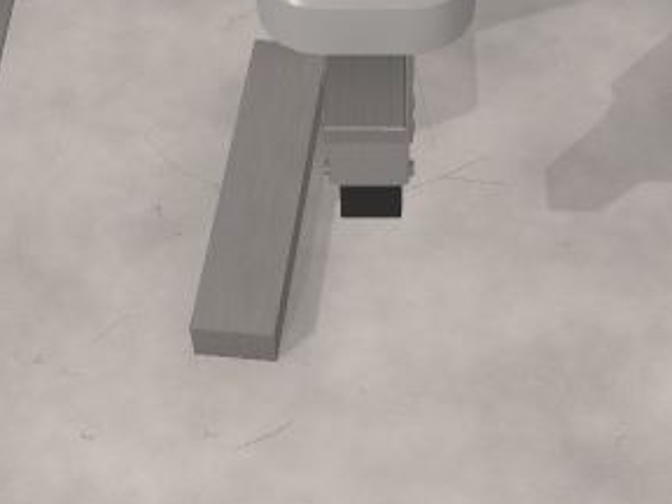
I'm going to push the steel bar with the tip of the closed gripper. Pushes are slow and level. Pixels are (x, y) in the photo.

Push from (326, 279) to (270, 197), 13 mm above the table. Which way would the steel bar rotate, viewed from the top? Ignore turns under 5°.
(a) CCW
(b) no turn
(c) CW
c
